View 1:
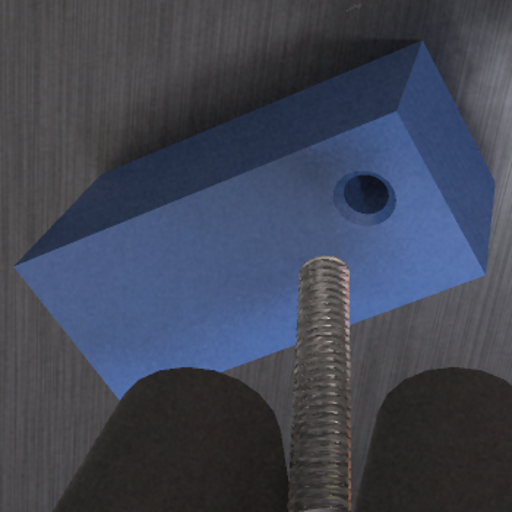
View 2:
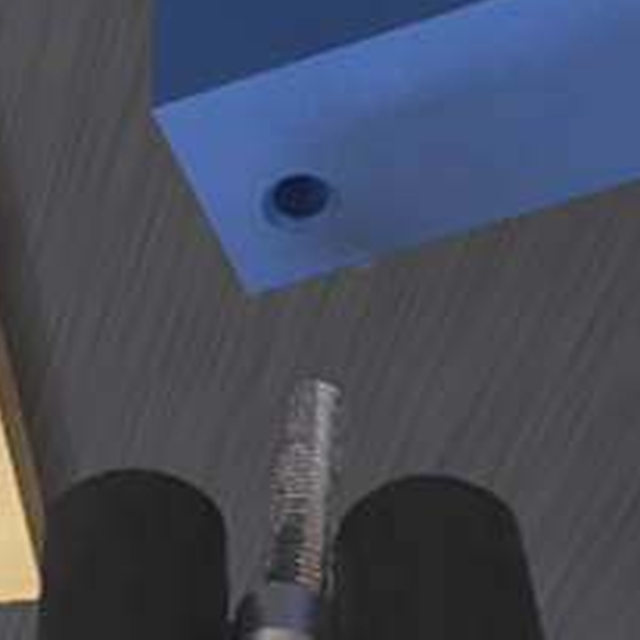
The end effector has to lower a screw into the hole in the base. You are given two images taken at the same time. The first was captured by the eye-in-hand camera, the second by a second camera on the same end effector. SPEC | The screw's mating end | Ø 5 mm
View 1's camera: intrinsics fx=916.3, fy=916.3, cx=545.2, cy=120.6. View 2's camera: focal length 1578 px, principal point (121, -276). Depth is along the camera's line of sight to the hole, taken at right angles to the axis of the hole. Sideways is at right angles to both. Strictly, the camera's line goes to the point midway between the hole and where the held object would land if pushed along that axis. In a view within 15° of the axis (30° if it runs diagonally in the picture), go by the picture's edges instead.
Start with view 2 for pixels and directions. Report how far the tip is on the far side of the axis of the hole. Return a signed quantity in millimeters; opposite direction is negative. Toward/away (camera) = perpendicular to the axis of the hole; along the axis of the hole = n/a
3.3
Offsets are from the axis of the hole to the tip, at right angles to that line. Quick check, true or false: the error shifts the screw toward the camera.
False
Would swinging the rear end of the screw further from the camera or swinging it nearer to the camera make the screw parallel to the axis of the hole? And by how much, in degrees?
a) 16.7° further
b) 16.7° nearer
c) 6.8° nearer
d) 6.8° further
a
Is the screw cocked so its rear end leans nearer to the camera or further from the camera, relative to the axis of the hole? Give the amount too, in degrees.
Nearer, 16.7°
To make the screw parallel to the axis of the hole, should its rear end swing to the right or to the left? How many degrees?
Right, 7.5°
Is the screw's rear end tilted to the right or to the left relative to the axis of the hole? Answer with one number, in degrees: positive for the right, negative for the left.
-7.5
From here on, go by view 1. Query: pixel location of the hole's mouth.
(364, 198)
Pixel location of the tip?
(324, 271)
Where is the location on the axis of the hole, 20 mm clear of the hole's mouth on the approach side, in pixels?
(329, 295)
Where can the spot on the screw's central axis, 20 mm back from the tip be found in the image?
(320, 454)
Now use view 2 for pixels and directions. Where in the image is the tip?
(317, 405)
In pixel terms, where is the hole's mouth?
(301, 204)
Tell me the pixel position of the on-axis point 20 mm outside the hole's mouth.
(318, 372)
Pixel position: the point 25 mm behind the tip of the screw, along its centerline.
(291, 615)
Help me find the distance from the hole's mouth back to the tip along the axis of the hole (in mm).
20.5 mm
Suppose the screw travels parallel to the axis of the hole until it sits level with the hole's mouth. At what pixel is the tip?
(299, 231)
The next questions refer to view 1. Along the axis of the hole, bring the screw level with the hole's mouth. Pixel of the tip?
(362, 174)
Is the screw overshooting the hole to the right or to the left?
left
